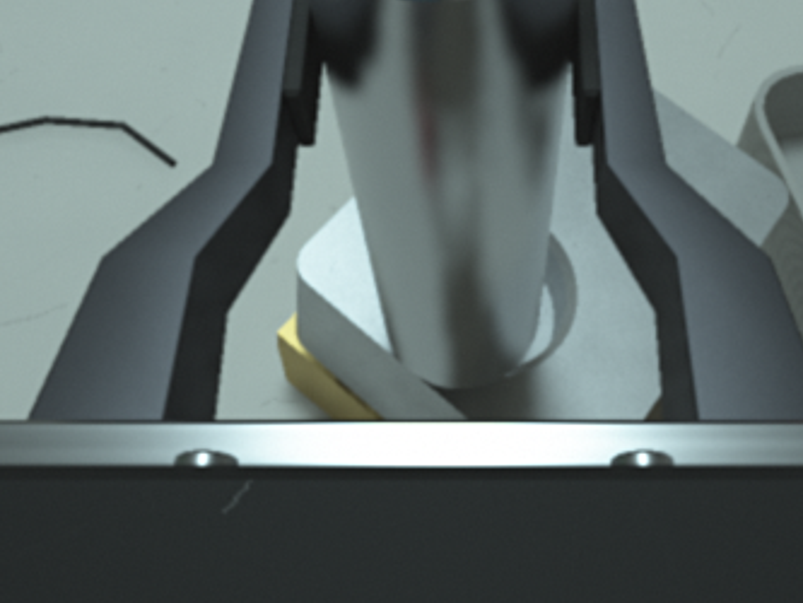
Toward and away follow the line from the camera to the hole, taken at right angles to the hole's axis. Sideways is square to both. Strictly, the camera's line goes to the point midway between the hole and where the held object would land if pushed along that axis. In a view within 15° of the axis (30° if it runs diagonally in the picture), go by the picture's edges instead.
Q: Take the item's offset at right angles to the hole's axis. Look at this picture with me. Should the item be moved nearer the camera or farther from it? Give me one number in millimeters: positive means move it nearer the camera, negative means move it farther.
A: -12.4 mm
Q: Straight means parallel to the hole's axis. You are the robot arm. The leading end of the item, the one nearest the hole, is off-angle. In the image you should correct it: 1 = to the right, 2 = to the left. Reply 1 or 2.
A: 2
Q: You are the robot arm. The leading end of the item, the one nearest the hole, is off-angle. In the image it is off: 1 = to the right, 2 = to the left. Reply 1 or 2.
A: 1
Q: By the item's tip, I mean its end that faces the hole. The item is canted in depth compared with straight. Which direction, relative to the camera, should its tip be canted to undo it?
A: Toward the camera
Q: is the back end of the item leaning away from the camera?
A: no
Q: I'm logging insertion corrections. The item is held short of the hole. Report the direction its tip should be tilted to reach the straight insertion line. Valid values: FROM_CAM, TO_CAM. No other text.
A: TO_CAM
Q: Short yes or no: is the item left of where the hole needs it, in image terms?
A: Yes
